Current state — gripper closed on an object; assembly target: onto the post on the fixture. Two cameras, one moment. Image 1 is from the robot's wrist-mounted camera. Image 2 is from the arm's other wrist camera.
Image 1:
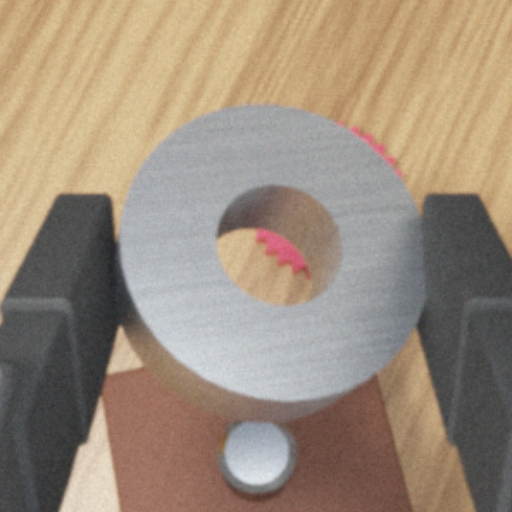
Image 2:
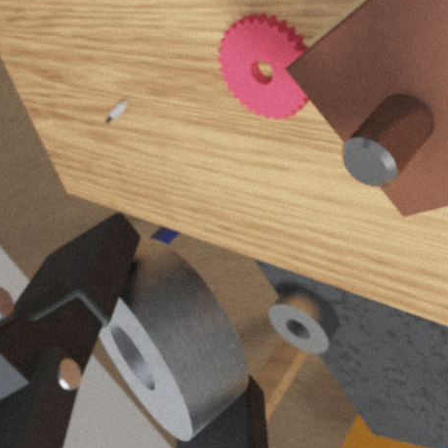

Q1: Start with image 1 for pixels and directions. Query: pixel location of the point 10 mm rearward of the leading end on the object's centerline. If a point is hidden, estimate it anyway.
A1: [268, 262]
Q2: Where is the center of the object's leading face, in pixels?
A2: [255, 282]
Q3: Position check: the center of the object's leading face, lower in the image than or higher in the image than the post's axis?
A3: Higher
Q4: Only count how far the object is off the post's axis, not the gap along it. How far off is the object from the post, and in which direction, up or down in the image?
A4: 19.9 mm up
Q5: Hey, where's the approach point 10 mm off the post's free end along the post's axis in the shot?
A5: [256, 445]
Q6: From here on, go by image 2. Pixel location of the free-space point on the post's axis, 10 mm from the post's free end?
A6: [347, 186]
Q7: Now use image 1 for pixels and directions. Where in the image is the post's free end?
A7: [256, 451]
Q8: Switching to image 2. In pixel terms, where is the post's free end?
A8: [364, 166]
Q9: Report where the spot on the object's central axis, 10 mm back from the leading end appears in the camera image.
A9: [158, 337]
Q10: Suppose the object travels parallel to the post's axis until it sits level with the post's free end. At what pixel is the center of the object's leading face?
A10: [319, 172]
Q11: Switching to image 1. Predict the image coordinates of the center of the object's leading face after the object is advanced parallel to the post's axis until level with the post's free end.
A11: [256, 370]
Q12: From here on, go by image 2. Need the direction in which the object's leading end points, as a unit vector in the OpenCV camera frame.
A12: [0.74, -0.43, 0.52]
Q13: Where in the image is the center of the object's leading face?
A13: [187, 316]
